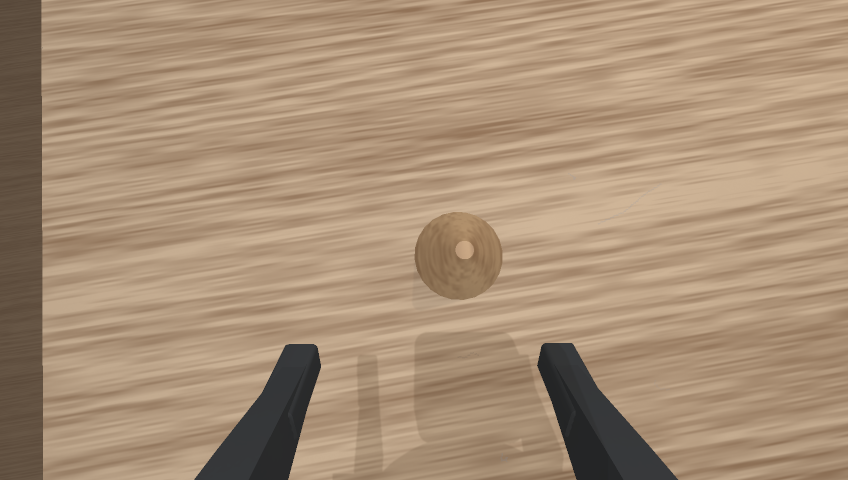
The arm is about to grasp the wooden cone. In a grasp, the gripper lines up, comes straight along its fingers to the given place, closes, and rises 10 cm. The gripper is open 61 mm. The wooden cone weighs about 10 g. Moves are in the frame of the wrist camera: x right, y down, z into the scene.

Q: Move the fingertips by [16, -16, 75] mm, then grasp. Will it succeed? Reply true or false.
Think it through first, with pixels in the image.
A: Open fingertips: [397, 271] and [518, 270]
Their height above the table: 9 mm
Way in: clear.
The fingers overlap it by 7 mm from their tips.
They meet a corner or a slope.
That's too steep for friction to hold.
Answer: false

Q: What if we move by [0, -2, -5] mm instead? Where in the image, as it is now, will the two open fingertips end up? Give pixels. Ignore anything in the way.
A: [313, 353] and [545, 352]

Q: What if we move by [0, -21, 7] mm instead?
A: [327, 277] and [530, 276]

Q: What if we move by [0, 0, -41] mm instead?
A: [236, 450] and [633, 447]
